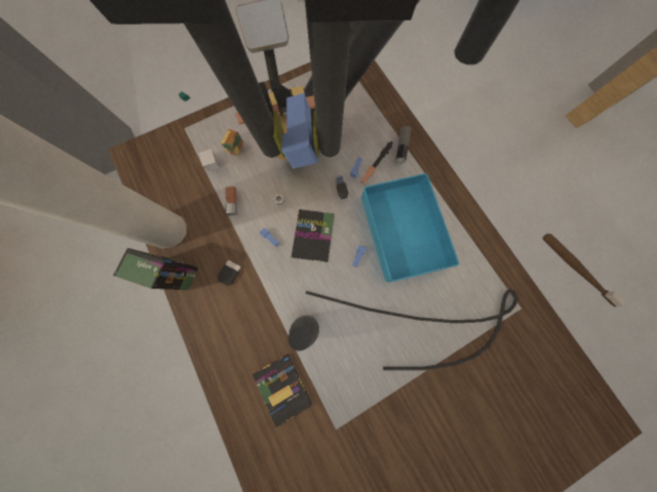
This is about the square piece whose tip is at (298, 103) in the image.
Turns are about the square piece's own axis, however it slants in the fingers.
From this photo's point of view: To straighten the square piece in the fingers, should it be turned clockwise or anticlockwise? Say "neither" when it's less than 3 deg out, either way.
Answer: clockwise
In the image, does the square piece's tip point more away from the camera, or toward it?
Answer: away
